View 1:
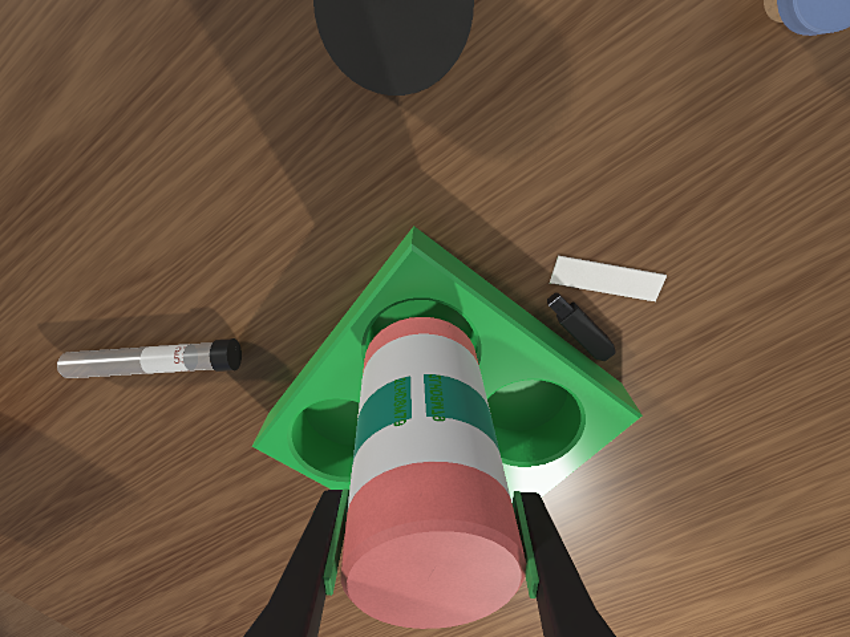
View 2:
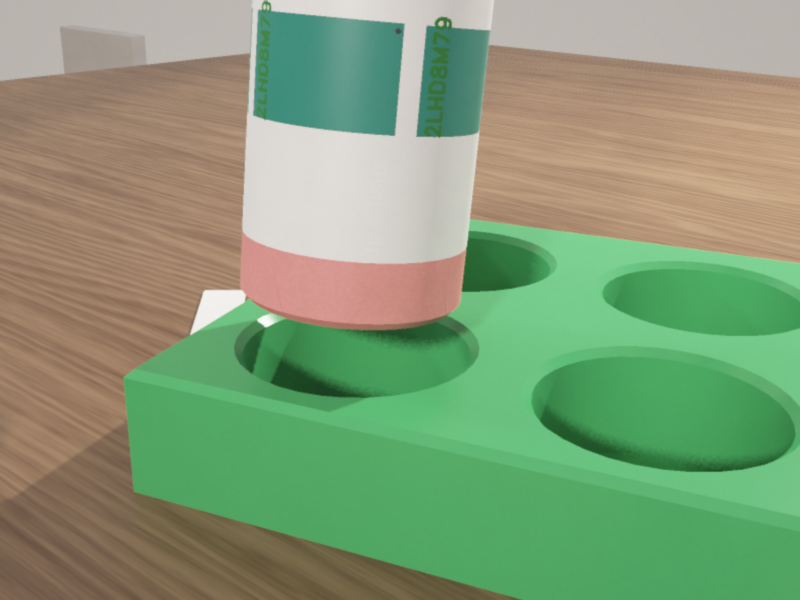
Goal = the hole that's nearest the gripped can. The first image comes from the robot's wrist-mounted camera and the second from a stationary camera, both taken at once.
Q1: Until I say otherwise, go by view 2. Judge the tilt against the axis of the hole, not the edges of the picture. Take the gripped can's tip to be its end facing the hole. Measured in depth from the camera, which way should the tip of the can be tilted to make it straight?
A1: Away from the camera
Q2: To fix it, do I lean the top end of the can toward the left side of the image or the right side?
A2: Left side
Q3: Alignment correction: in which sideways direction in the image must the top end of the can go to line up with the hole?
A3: Left
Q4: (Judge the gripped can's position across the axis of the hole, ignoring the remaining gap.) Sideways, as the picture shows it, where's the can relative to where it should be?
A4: Too far left
